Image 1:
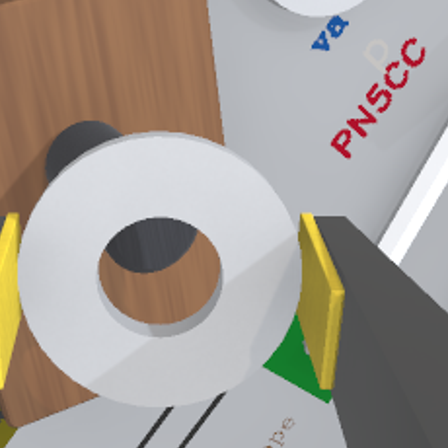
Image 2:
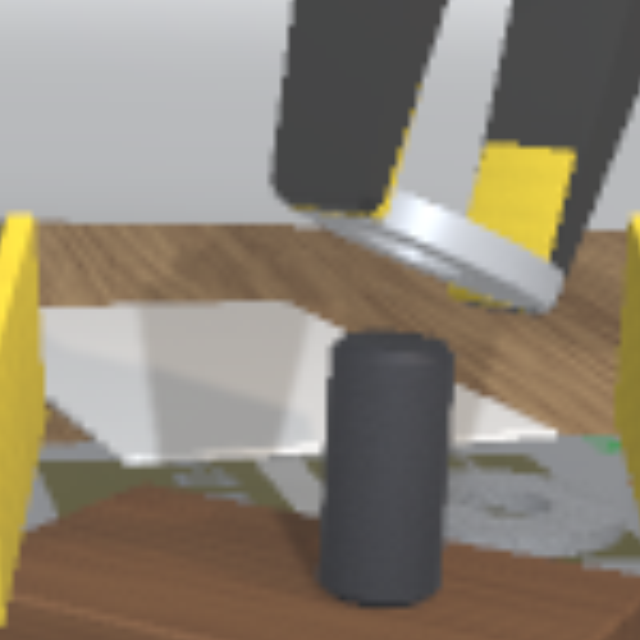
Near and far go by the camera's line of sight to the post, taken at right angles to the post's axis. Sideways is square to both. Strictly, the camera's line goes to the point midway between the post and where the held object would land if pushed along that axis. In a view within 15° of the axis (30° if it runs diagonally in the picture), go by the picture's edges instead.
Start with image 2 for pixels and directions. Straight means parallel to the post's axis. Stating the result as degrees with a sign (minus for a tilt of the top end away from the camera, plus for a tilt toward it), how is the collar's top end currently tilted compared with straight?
-14°
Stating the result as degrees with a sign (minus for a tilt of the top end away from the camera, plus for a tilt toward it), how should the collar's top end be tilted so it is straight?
+14°
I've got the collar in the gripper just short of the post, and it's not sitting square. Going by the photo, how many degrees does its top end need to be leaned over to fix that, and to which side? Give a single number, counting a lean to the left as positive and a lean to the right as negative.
20°
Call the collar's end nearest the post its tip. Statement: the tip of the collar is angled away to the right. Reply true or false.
false
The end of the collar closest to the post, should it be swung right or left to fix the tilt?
It should be swung right.
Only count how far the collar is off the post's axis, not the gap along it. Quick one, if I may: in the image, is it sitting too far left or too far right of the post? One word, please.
right
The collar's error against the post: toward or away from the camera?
Away
